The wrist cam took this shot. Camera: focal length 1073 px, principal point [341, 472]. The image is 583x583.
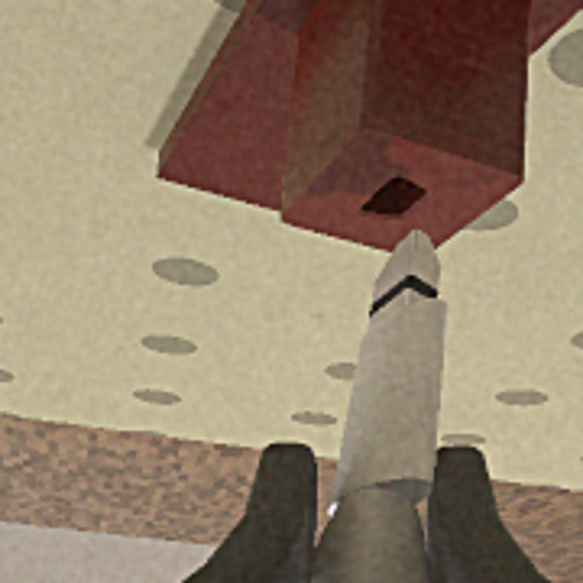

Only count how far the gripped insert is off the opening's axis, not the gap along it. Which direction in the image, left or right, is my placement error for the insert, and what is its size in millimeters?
Right, 2.4 mm
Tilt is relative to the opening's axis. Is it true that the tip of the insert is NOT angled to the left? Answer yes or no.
yes
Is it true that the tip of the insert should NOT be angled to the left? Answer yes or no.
no
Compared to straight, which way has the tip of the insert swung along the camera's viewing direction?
Away from the camera
